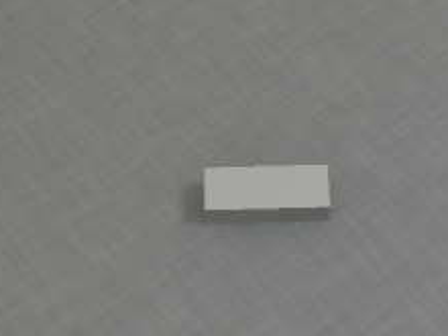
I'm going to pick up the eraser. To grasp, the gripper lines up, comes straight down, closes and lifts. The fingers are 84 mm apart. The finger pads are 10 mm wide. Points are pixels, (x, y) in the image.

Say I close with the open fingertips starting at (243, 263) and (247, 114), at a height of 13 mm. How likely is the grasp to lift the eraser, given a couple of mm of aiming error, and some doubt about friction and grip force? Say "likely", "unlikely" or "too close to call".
too close to call
